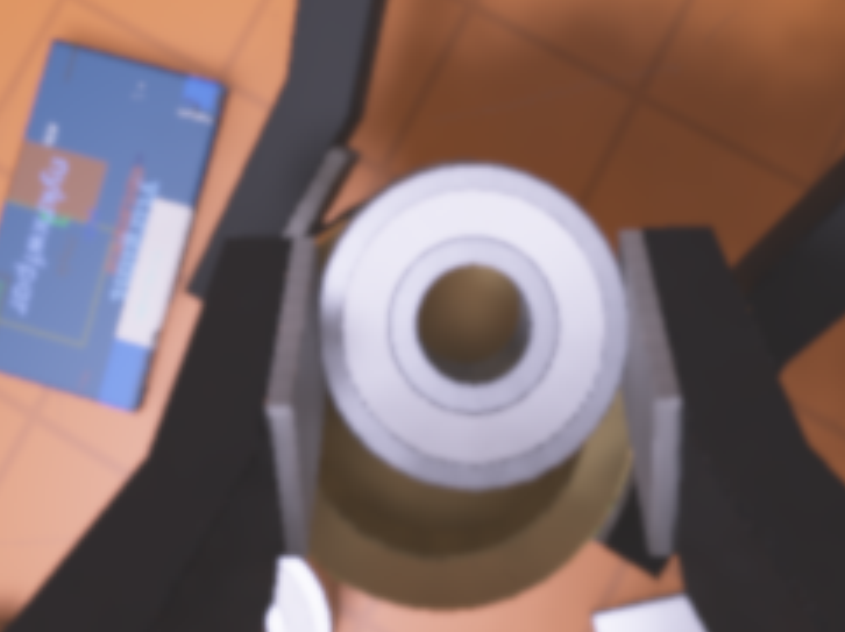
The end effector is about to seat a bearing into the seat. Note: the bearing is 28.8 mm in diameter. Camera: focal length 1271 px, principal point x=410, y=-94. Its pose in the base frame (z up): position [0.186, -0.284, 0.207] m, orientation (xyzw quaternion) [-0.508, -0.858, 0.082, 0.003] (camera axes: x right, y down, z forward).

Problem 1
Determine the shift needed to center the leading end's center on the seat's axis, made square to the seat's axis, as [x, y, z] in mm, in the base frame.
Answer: [9.0, 2.0, 0.9]
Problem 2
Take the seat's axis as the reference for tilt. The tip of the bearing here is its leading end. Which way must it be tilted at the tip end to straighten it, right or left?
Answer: right
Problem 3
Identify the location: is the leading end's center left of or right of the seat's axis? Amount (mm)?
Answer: 2.7 mm right
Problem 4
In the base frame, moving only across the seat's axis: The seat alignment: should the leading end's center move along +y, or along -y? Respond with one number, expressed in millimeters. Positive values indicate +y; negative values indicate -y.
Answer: 2.0
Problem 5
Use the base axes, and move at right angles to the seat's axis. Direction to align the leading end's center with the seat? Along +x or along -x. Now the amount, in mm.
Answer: 9.0 mm +x
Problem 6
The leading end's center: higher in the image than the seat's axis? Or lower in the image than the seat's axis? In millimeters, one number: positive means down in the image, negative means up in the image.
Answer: -8.9
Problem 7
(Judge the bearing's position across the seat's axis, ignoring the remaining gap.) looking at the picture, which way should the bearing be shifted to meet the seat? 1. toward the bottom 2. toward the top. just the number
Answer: 1
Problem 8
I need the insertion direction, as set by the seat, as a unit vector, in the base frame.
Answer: [0.09, 0.01, -1.00]
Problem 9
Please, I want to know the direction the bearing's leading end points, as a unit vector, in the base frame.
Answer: [0.06, -0.09, -0.99]
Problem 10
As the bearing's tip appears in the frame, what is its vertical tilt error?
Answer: Tip tilted up
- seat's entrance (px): x=439, y=396
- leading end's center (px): x=465, y=306
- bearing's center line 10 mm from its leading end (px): x=473, y=323
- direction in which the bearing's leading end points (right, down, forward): [-0.03, 0.15, 0.99]
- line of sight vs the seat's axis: 8°
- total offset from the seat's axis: 9.3 mm
